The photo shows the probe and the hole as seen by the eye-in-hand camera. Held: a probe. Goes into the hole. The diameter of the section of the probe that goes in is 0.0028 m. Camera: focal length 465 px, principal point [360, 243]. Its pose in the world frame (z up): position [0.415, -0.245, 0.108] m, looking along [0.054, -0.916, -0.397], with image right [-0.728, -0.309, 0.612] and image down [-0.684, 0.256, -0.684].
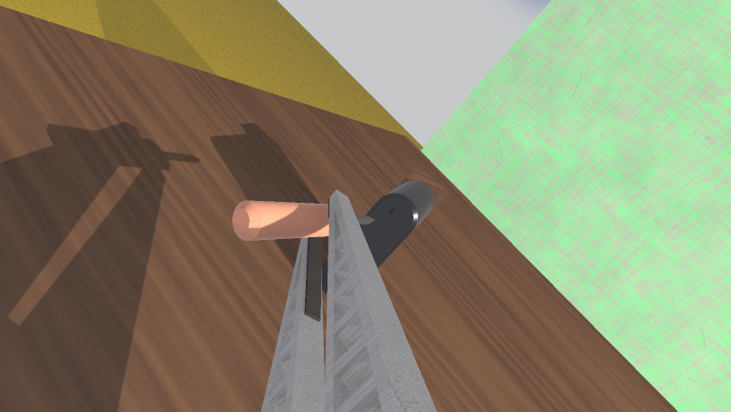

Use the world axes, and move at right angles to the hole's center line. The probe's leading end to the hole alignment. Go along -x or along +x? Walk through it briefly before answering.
Move right ≈ 2.3 mm, along [-0.77, 0.00, 0.64]
Move toward the bottom of the picture ≈ -0.3 mm, along [-0.64, 0.00, -0.77]
x: 2.3 × -0.77 + -0.3 × -0.64 = -1.6 mm
Final answer: -x

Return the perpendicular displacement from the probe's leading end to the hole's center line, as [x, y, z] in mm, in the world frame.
[-1.5, 0.0, 1.7]

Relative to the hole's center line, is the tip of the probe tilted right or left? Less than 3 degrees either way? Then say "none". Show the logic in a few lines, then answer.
Tip at [373, 220]
50 mm back along its center line: [279, 220]
If it were straight, that would be at [319, 260]
The difference has a component of 42.5 px left
At about 3.49 px/mm, that's 42.5 / 3.49 = 12.2 mm
Its back end leans asin(12.2 / 50) = 14° that way, so its tip points right
Final answer: right

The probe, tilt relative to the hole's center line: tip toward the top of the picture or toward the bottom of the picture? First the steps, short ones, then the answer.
Tip at [373, 220]
50 mm back along its center line: [279, 220]
If it were straight, that would be at [319, 260]
The difference has a component of 34.0 px toward the top of the picture
At about 3.69 px/mm, that's 34.0 / 3.69 = 9.2 mm
Its back end leans asin(9.2 / 50) = 11° that way, so its tip points toward the bottom of the picture
Final answer: down

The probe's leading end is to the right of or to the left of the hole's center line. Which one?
left

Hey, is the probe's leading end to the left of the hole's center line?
yes

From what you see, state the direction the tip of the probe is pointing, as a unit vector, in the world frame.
[-0.30, -0.95, 0.02]

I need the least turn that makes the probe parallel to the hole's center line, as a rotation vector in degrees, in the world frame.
[1, 0, 18]
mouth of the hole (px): [391, 210]
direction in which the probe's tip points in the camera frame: [0.53, -0.05, 0.85]
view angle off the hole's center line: 18 degrees
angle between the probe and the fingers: 46 degrees
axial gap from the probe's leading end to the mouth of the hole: 17.2 mm
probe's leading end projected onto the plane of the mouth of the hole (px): [386, 210]
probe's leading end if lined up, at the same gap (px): [380, 219]
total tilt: 18 degrees
